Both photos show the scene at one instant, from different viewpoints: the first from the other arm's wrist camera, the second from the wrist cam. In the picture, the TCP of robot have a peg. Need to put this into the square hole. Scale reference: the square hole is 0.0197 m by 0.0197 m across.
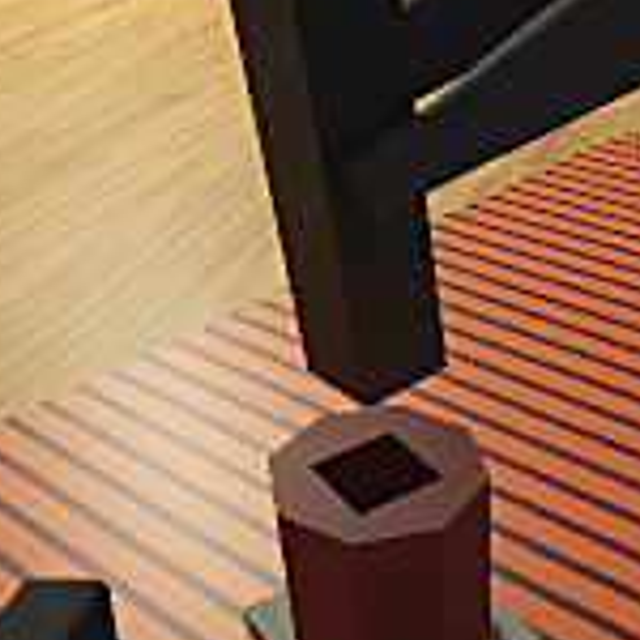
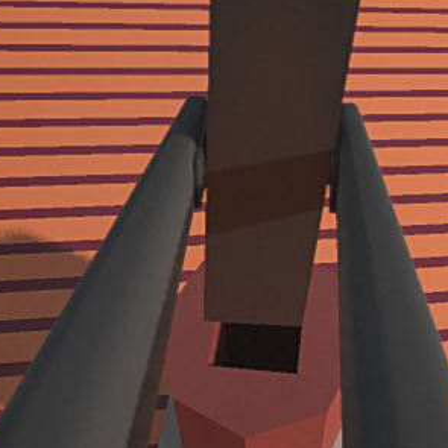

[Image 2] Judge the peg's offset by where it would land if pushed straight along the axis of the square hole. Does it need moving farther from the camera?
Yes.
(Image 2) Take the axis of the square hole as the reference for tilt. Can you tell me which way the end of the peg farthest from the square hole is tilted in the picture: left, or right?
Right
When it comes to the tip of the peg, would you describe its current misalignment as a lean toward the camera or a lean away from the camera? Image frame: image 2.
Toward
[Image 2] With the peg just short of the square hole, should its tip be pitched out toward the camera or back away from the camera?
Back away from the camera
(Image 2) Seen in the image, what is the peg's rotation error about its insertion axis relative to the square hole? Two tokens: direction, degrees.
anticlockwise 4
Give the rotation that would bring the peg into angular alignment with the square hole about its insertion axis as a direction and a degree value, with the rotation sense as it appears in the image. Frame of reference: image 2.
clockwise 4 deg
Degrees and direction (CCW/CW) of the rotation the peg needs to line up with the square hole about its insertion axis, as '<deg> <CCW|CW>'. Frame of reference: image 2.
4 CW
